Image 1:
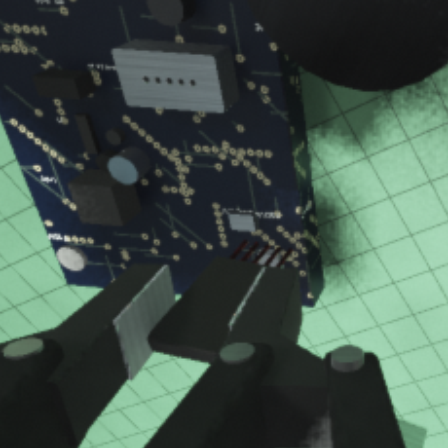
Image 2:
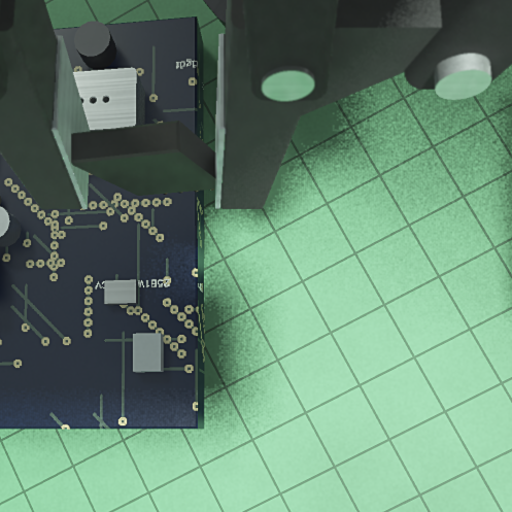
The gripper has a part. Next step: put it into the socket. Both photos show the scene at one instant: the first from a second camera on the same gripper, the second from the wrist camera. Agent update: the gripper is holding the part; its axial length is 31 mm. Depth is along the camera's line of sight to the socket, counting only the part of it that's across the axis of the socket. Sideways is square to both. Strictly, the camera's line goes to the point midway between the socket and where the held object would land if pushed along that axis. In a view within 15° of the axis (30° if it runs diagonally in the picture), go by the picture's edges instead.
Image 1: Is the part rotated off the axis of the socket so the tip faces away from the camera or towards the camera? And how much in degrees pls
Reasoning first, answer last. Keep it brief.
If it were straight, the part would be seen about 38° from end-on
It's seen about 49° from end-on
Its tail end leans 49 - 38 = 11° away from the camera, so its tip points towards the camera
=> towards, 11°
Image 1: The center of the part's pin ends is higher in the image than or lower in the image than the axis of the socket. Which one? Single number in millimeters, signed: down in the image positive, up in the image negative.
35.9
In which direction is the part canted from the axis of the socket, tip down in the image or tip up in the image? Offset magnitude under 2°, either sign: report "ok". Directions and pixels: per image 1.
ok
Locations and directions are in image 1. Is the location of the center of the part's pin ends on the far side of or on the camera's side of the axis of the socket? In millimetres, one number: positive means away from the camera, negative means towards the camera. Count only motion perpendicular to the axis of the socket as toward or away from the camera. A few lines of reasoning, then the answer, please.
Image 1: tip at (268, 245), socket at (169, 81)
Image 2: tip at (196, 188), socket at (80, 100)
Let g be the gap along the axis, d the offset away from image 1's camera, and s the offset downward in image 1
s ≈ 35.9 mm
In image 1 it looks 3.5 mm out along the axis: 0.56 g + 0.81 d - 0.17 s = 3.5
In image 2 it looks 7.6 mm across the axis (right is positive): -0.99 d + 0.15 s = 7.6
Solving: g = 20.4 mm, d = -2.2 mm
=> -2.2
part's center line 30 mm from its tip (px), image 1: (186, 348)
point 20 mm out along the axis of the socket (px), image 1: (116, 112)
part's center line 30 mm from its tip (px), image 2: (125, 144)
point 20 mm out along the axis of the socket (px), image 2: (45, 47)
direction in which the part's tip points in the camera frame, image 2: [0.30, -0.04, 0.95]
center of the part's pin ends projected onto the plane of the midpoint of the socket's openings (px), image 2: (210, 225)
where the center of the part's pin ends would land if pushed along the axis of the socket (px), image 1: (300, 201)
